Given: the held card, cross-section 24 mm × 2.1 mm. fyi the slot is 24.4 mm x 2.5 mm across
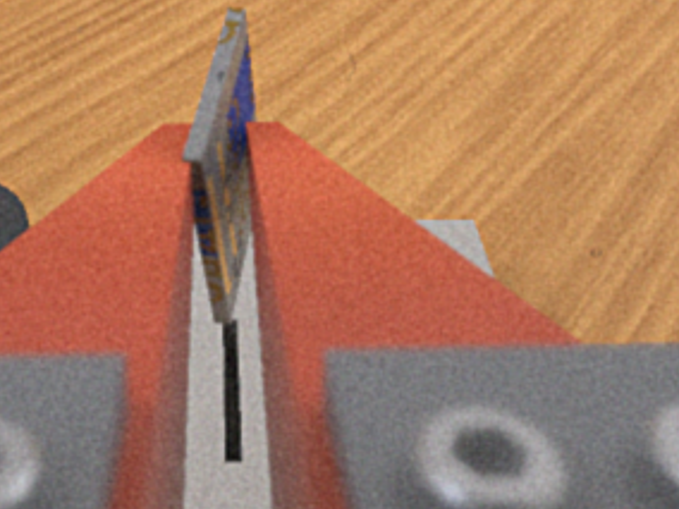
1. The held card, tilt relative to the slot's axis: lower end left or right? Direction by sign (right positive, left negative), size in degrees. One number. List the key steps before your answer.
Lower end at (240,245)
30 mm back along its center line: (218,88)
If it were straight, that would be at (239,64)
The difference has a component of 21.8 px left
At about 8.8 px/mm, that's 21.8 / 8.8 = 2.5 mm
Its rear end leans asin(2.5 / 30) = 5° that way, so its lower end points right
Answer: 5
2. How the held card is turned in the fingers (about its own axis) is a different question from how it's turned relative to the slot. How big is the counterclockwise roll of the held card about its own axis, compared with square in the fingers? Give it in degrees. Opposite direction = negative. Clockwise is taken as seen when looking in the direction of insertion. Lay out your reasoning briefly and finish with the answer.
Across its lower end, its midline runs from (232,244) to (247,246)
Square in the fingers, that would run from (232,245) to (247,244)
So it's rolled about 13° clockwise
Answer: -13
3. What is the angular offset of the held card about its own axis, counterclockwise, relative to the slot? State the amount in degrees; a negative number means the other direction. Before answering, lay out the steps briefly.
Across its lower end, its midline runs from (232,244) to (247,246)
Matched to the slot, that would run from (232,245) to (247,244)
So it's rolled about 13° clockwise
Answer: -13
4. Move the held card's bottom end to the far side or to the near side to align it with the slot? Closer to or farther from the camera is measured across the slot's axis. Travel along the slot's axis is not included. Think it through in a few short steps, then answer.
Lower end at (240,245), slot at (231,384)
Gap along the axis ≈ 28.2 mm
Pushed straight in, it lands at (240,371)
Its miss has a component of 12.9 px to the far side
Scale that way ≈ 5.76 px/mm
Offset = 12.9 / 5.76 = 2.2 mm
Answer: near side
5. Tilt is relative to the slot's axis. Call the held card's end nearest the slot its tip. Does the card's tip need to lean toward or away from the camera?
It needs to lean toward the camera.
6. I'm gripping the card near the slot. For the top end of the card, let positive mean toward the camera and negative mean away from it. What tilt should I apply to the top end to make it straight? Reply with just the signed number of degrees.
-8
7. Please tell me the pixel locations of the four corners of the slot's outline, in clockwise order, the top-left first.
(222,318), (237,318), (242,462), (224,462)
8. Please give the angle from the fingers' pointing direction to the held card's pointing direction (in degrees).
63°
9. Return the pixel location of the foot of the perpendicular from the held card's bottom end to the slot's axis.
(230,257)
